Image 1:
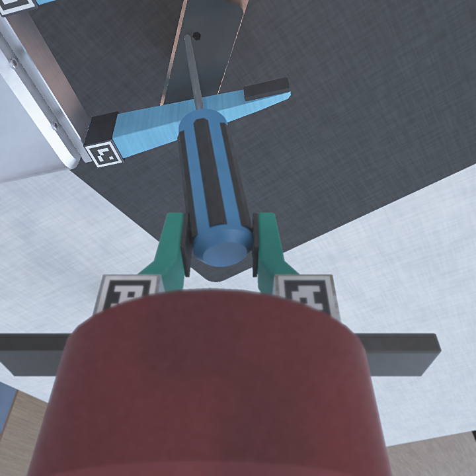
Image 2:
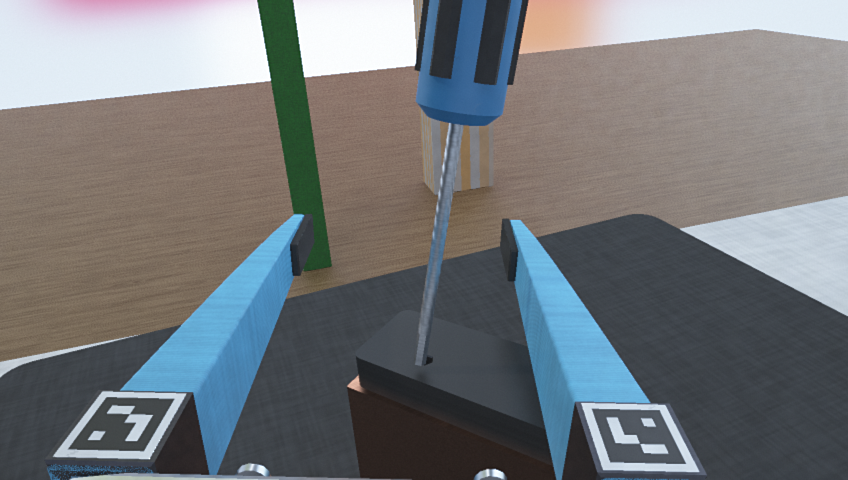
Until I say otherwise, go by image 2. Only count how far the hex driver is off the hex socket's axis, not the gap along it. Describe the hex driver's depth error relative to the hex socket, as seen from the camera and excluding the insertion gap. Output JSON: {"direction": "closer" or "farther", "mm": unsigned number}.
{"direction": "closer", "mm": 4.4}

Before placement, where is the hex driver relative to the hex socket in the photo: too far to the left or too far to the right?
It's too far to the left.

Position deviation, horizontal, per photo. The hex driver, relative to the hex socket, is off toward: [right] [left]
Left

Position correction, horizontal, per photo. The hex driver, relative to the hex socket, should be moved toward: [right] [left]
Right

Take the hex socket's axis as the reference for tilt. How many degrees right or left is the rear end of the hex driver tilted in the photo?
11° right.

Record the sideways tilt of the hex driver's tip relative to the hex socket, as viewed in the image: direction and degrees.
Left, 11°

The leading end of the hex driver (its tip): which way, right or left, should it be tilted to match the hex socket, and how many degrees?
Right, 11°

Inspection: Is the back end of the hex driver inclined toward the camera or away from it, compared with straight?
The back end is inclined 6° away from the camera.

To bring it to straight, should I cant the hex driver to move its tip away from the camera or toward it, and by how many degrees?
Tip away from the camera, 6°

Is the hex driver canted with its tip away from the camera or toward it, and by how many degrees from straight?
Tip toward the camera, 6°
